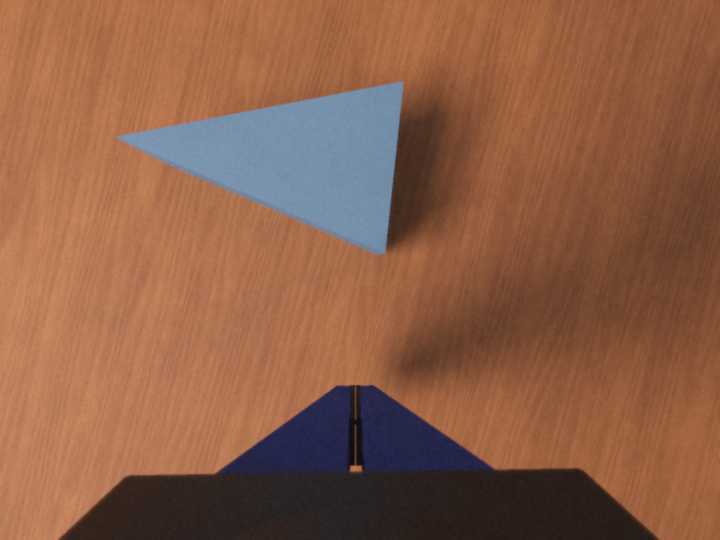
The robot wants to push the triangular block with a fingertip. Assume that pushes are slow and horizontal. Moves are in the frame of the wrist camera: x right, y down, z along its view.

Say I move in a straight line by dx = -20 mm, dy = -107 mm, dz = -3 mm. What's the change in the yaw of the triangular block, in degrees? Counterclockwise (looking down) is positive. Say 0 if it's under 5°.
24
